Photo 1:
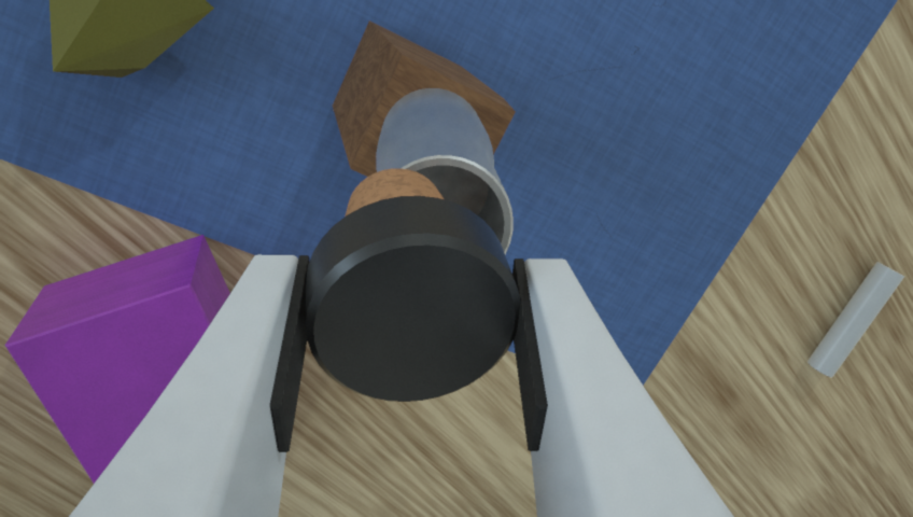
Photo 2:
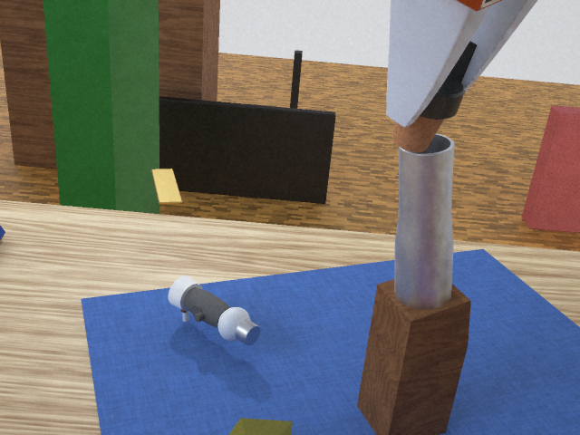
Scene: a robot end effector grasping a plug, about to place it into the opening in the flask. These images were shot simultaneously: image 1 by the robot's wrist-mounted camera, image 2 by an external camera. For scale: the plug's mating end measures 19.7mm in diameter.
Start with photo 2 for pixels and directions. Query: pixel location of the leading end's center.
(409, 142)
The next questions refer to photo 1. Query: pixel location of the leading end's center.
(395, 210)
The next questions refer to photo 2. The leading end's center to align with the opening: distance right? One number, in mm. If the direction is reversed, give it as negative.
+7
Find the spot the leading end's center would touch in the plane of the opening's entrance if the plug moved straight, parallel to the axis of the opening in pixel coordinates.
(409, 147)
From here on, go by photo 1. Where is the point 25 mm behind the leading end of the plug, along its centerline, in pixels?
(412, 308)
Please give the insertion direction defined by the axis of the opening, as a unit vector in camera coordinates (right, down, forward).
[-0.06, -0.33, 0.94]
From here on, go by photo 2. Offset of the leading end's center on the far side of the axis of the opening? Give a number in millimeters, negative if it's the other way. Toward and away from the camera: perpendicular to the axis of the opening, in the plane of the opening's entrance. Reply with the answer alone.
-5
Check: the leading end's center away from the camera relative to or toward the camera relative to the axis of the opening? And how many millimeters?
toward, 5 mm
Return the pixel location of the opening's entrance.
(426, 143)
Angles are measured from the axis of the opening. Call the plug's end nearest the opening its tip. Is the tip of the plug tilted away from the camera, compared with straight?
Yes
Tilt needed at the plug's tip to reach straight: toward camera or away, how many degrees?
Toward, 3°
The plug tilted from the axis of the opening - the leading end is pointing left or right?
left
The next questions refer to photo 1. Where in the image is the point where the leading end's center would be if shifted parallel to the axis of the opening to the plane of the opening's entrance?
(395, 206)
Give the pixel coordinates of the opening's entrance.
(442, 226)
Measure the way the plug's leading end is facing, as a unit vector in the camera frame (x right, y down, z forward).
[-0.16, -0.57, 0.80]
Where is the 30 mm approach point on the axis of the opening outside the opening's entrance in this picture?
(450, 294)
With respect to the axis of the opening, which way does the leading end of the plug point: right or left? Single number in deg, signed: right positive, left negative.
-6
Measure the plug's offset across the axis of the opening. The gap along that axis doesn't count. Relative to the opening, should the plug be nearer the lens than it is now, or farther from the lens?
Farther
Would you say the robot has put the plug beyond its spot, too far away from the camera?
No
